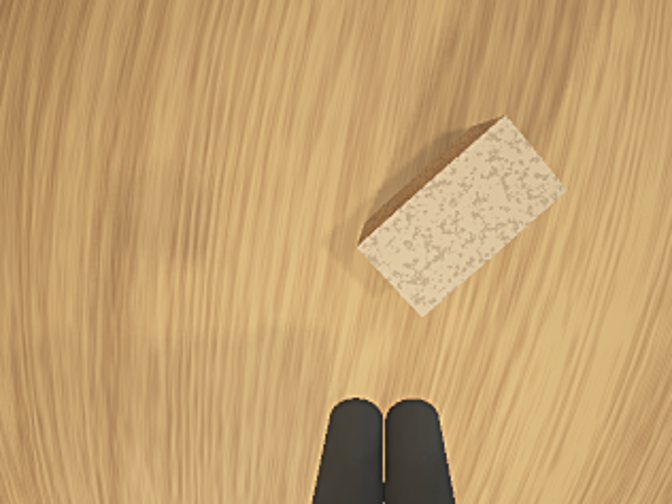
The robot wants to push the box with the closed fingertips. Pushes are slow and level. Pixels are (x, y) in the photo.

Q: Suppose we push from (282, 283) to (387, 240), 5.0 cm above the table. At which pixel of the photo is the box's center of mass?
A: (451, 207)

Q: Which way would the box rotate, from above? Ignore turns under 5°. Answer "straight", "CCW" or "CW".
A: straight
